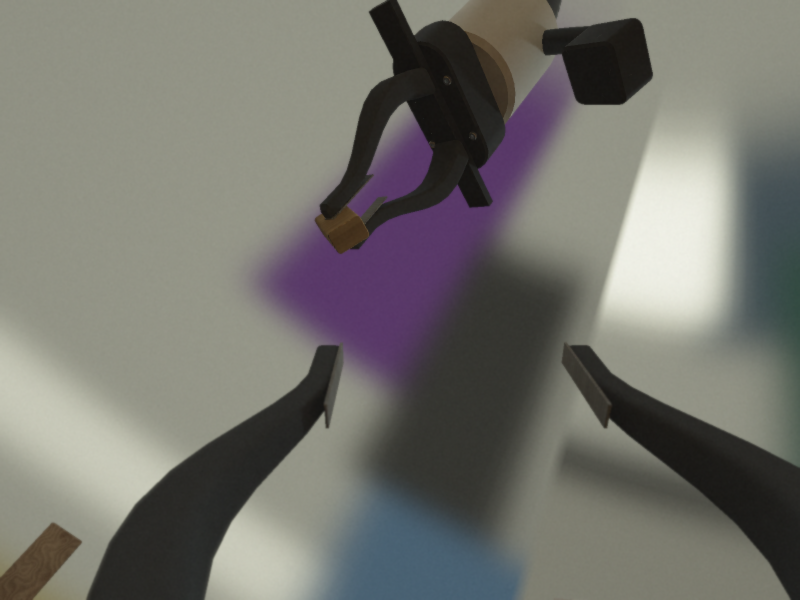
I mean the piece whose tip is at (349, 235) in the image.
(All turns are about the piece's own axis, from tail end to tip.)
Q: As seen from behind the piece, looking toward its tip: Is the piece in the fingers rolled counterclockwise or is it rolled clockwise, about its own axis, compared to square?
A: counterclockwise

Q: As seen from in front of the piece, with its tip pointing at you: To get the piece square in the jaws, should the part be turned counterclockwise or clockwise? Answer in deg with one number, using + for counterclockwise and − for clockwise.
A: 5.0

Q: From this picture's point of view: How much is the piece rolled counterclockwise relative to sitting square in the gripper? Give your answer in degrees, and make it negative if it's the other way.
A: -5.0
